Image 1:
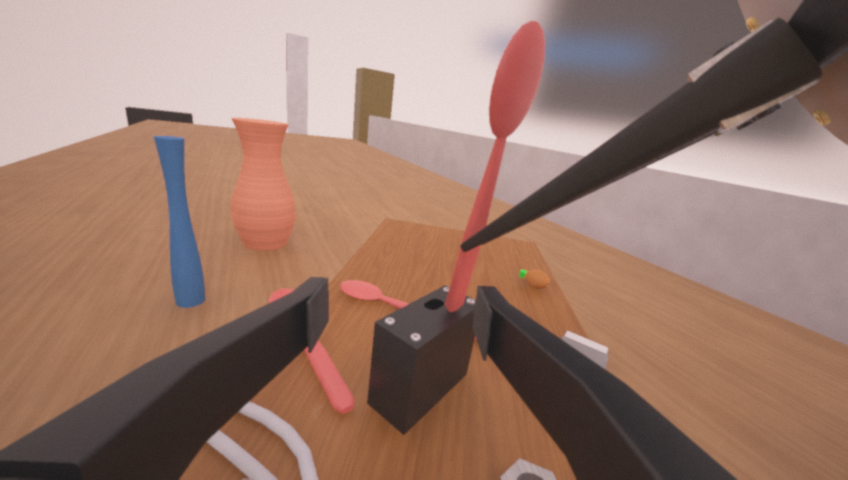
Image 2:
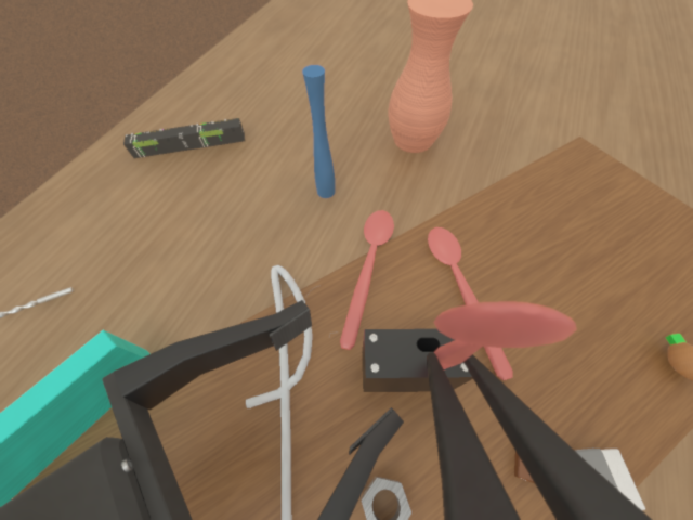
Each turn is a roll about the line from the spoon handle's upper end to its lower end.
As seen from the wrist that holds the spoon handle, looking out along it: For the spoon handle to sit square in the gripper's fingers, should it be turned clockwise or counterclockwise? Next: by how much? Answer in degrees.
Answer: 11° counterclockwise
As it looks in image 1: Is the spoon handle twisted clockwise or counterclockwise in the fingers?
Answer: Clockwise
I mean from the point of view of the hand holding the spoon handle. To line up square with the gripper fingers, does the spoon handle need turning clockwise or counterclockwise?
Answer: Counterclockwise
